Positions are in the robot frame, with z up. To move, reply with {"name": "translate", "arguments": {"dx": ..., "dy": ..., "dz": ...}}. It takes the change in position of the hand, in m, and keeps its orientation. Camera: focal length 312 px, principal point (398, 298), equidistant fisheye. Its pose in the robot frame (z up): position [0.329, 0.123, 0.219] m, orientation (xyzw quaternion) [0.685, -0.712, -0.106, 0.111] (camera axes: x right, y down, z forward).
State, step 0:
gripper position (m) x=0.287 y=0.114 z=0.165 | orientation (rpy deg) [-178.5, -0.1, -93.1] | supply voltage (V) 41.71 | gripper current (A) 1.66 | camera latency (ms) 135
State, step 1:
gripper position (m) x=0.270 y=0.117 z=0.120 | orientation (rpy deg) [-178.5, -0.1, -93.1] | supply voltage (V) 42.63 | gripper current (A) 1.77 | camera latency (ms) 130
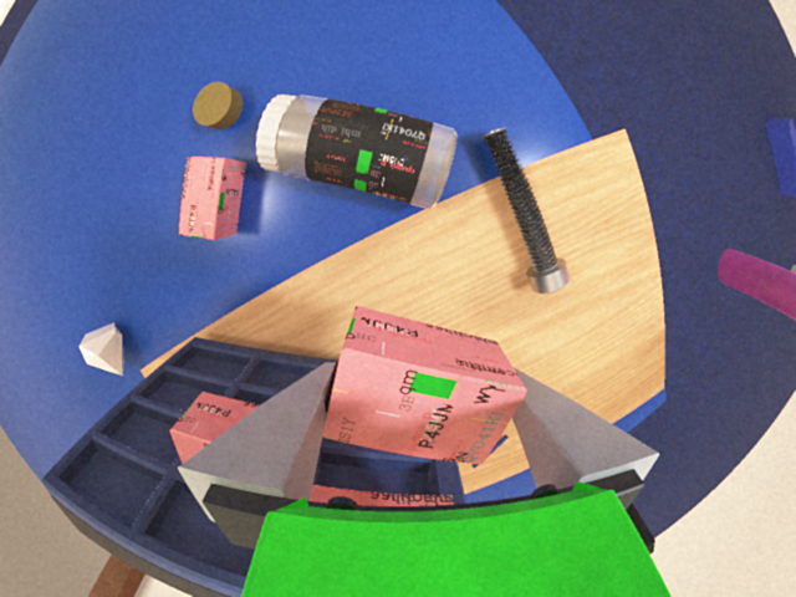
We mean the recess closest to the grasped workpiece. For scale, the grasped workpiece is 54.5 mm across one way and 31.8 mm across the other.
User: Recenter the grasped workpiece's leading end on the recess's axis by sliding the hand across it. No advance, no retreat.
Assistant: {"name": "translate", "arguments": {"dx": 0.001, "dy": 0.008, "dz": -0.007}}

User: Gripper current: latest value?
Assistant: 1.77 A

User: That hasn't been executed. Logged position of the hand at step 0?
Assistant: x=0.287 y=0.114 z=0.165

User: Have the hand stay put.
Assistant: {"name": "translate", "arguments": {"dx": 0.000, "dy": 0.000, "dz": 0.000}}
